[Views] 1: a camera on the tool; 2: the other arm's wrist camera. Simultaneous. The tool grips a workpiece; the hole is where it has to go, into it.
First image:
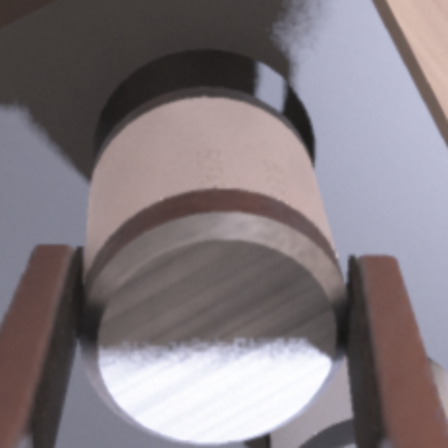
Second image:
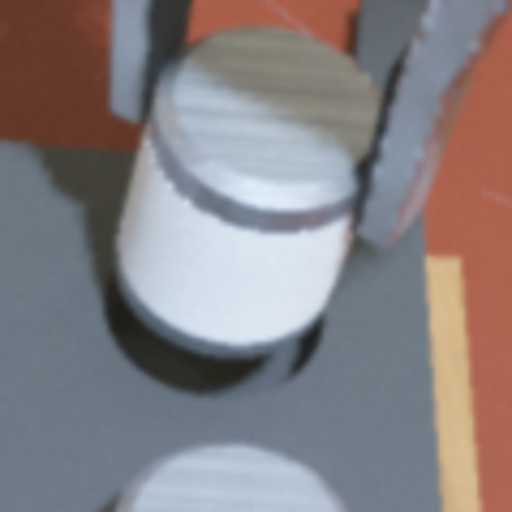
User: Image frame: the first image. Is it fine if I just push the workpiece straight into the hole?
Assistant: Not yet. Swing the workpiece's back end 5 degrees left, pivoting on its leading end. Then slide it straight in.
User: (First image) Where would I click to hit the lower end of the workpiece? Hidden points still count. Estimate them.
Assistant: (202, 181)
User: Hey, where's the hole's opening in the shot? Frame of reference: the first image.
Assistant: (205, 152)
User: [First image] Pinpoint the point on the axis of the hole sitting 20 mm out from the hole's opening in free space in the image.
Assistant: (199, 222)
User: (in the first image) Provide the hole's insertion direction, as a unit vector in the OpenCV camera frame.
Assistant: [-0.05, -0.30, 0.95]
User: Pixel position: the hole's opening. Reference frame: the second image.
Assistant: (213, 310)
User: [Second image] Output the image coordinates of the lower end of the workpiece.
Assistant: (218, 276)
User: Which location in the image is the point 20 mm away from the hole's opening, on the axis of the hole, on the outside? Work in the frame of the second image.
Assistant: (233, 216)
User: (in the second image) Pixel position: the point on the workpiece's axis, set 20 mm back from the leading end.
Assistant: (248, 186)
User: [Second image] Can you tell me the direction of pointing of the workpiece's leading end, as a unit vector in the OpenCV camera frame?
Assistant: [-0.11, 0.51, 0.86]
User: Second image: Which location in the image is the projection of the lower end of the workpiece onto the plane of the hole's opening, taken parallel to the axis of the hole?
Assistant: (211, 311)
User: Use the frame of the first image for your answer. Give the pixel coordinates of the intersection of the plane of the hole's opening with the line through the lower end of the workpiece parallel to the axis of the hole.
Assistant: (204, 155)
